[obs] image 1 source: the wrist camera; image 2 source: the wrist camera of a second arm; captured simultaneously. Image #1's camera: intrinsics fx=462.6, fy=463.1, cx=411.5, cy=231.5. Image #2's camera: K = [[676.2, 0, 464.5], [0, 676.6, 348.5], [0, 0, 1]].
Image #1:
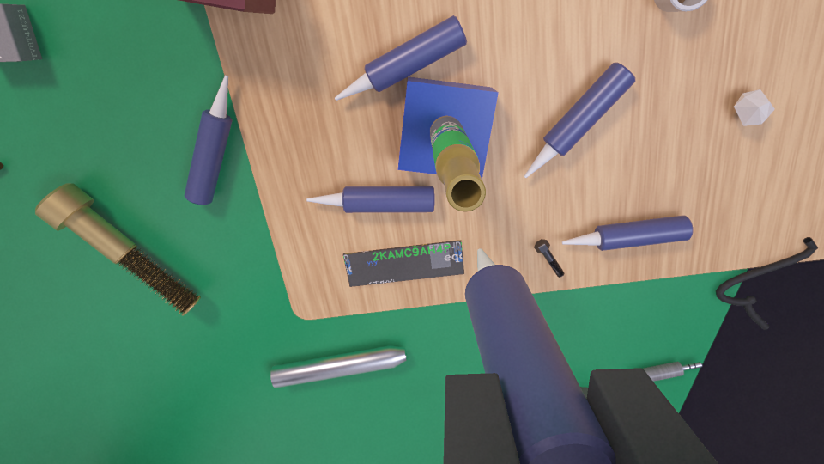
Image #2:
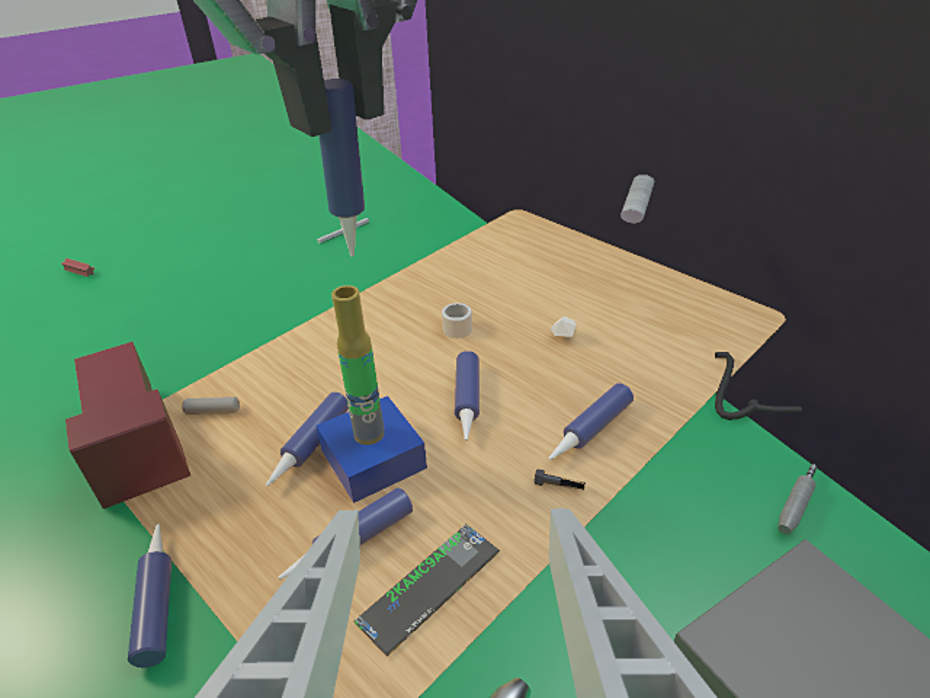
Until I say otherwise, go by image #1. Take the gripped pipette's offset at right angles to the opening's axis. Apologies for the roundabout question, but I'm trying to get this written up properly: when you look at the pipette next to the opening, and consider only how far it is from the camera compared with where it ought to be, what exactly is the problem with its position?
It's too far from the camera
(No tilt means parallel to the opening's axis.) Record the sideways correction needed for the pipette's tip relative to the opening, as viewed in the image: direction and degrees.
Right, 2°
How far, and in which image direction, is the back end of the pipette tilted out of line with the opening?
2° to the right
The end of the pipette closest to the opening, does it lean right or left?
It leans left.
